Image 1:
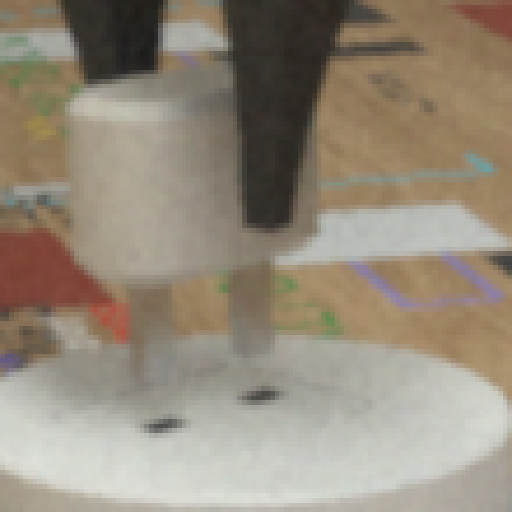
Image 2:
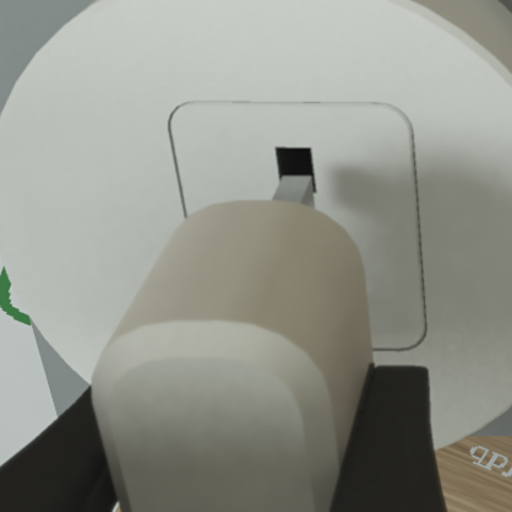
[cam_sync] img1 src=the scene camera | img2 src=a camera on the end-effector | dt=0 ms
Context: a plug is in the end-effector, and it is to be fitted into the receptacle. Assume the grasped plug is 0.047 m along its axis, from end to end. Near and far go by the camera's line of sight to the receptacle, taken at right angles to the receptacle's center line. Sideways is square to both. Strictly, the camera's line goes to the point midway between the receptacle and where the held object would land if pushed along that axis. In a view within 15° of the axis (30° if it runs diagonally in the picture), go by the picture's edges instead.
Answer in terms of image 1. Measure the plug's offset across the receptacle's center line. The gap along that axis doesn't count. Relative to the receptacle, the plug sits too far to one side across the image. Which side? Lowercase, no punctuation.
left
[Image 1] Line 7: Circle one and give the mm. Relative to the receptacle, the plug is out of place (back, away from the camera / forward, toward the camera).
Back, away from the camera, 1.7 mm
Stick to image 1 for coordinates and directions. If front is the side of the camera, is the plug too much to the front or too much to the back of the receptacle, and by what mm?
Too much to the back, 1.7 mm.
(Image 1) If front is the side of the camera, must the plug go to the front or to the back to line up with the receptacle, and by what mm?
To the front, 1.7 mm.
